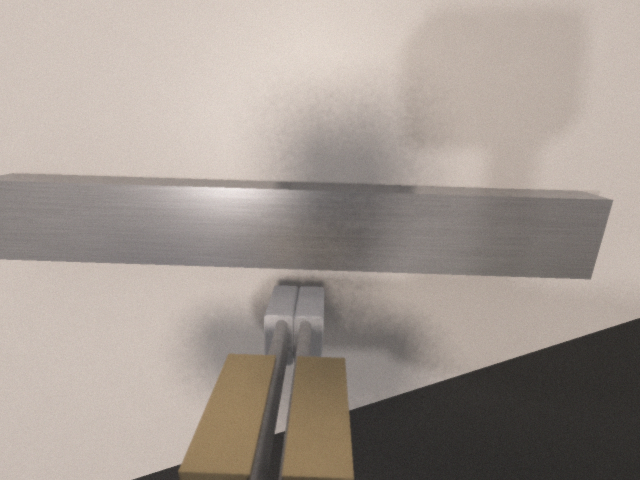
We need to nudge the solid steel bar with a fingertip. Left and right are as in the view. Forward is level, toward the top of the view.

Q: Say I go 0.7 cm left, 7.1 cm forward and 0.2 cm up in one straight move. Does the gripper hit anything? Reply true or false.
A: true
